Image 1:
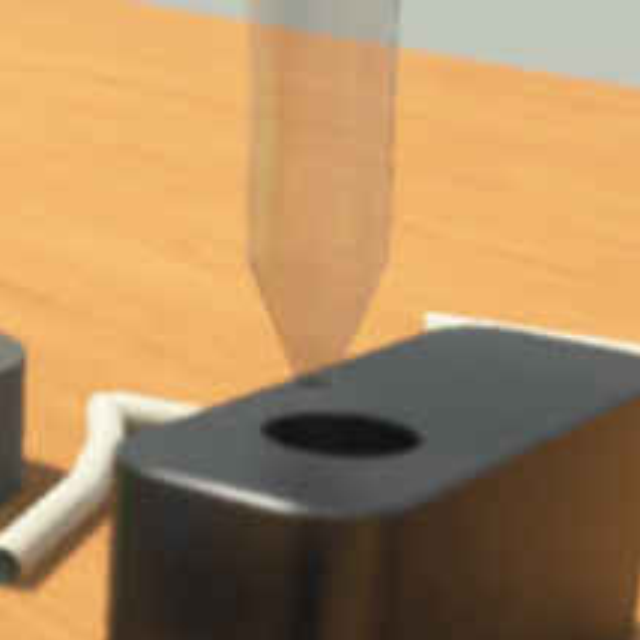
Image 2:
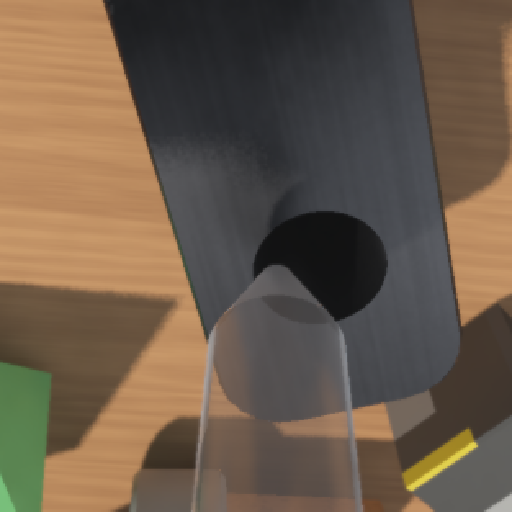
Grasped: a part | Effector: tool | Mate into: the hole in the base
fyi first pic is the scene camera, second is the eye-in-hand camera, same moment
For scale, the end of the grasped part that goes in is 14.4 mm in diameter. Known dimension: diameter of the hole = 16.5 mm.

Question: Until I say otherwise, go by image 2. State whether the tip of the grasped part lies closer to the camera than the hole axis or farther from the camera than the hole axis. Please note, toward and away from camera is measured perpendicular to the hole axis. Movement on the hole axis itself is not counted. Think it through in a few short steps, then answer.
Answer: Image 2: tip at [276, 277], hole at [320, 269]
Image 1: tip at [314, 383], hole at [341, 434]
Let g be the gap along the axis, d the offset away from image 2's camera, and s the offset to the right in image 2
s ≈ -5.3 mm
In image 2 it looks 0.0 mm out along the axis: 0.58 g + 0.82 d + 0.03 s = 0.0
In image 1 it looks 5.0 mm out along the axis: 0.96 g - 0.23 d - 0.15 s = 5.0
Solving: g = 3.8 mm, d = -2.5 mm
Answer: closer
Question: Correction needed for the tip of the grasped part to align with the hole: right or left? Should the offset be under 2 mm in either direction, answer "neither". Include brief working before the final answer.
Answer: Tip at [276, 277], hole at [320, 269]
Gap along the axis ≈ 3.8 mm
Pushed straight in, it lands at [274, 259]
Its miss has a component of 43.9 px left
Scale that way ≈ 8.27 px/mm
Offset = 43.9 / 8.27 = 5.3 mm
Answer: right
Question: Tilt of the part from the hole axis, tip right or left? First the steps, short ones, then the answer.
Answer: Tip at [276, 277]
30 mm back along its center line: [276, 480]
If it were straight, that would be at [301, 475]
The difference has a component of 24.7 px left
At about 11.39 px/mm, that's 24.7 / 11.39 = 2.2 mm
Its rear end leans asin(2.2 / 30) = 4° that way, so its tip points right
Answer: right
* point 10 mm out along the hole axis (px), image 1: [350, 336]
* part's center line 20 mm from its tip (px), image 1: [319, 183]
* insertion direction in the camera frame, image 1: [-0.05, 0.91, 0.42]
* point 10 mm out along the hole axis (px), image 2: [330, 320]
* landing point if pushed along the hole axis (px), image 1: [311, 418]
